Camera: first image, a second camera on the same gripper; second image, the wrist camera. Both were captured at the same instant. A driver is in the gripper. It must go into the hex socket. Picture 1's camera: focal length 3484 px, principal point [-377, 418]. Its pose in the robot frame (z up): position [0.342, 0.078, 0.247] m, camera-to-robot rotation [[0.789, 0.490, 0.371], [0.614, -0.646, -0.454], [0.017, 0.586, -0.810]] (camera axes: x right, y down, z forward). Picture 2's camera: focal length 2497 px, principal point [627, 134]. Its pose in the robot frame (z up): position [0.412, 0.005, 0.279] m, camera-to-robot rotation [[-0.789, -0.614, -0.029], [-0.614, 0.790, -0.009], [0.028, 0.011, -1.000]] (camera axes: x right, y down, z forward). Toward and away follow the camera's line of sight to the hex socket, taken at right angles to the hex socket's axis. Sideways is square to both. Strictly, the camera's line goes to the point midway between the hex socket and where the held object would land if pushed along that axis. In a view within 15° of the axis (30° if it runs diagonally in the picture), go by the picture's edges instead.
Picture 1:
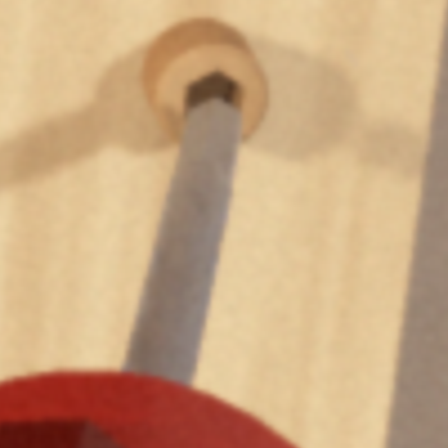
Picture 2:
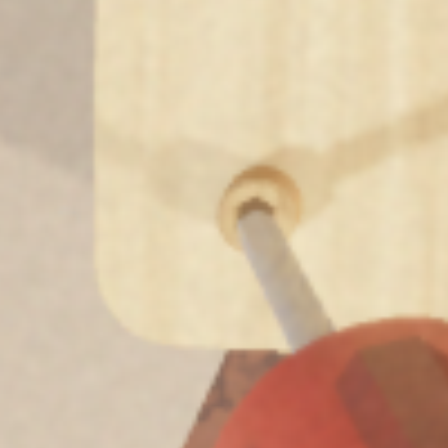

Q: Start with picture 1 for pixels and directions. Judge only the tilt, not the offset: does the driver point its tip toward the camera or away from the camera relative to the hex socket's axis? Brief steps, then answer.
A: Tip at [215, 124]
30 mm back along its center line: [164, 345]
If it were straight, that would be at [340, 363]
The difference has a component of 86.1 px toward the camera
At about 20.8 px/mm, that's 86.1 / 20.8 = 4.1 mm
Its back end leans asin(4.1 / 30) = 8° that way, so its tip points away from the camera
=> Away

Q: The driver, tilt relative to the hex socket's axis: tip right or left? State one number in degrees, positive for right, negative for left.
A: 12

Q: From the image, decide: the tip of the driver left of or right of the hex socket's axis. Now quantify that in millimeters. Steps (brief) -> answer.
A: Tip at [215, 124], hex socket at [213, 101]
Gap along the axis ≈ 3.4 mm
Pushed straight in, it lands at [203, 102]
Its miss has a component of 8.9 px left
Scale that way ≈ 19.64 px/mm
Offset = 8.9 / 19.64 = 0.5 mm
=> Left, 0.5 mm
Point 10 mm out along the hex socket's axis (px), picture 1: [249, 170]
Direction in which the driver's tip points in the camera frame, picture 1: [0.22, -0.39, 0.89]
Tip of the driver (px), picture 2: [256, 229]
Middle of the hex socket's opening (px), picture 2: [255, 218]
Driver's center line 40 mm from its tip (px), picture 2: [344, 400]
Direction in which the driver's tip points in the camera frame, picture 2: [-0.27, -0.21, 0.94]
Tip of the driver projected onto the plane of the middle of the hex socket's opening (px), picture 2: [262, 218]

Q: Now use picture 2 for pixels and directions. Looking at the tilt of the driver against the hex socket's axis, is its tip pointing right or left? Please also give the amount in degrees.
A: Left, 13°

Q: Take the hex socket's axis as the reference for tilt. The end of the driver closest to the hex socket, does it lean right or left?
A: It leans left.
